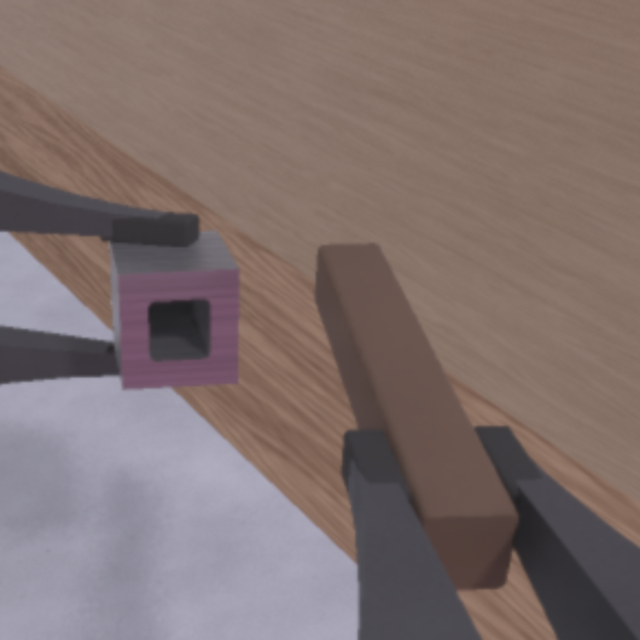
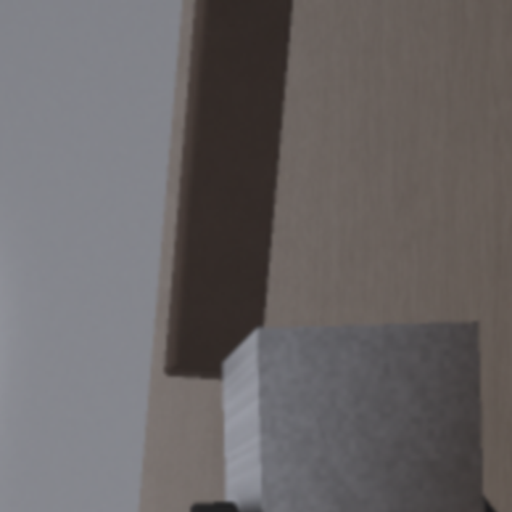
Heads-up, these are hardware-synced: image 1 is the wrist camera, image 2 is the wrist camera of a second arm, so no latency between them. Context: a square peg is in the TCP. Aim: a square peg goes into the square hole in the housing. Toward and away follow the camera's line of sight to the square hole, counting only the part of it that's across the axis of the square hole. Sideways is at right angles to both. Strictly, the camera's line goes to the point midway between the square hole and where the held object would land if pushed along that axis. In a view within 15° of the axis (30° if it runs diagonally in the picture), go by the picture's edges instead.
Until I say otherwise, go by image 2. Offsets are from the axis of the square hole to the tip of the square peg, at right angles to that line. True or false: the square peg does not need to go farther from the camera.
True
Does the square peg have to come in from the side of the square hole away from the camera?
Yes
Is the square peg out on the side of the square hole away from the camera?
Yes
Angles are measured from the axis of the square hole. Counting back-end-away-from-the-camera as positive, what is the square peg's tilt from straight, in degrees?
-3.3 degrees
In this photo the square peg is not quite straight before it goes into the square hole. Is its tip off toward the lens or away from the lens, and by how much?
Away from the lens, 3.3°
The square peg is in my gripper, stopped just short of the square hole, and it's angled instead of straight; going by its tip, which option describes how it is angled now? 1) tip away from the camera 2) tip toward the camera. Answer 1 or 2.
1
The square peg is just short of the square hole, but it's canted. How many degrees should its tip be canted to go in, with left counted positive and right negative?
-6.7°
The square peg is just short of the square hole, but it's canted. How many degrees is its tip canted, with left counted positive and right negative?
+6.7°
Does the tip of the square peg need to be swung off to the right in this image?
Yes.
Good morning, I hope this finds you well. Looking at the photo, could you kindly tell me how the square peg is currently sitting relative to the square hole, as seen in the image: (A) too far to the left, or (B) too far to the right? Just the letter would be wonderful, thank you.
A
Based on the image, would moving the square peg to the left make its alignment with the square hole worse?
Yes
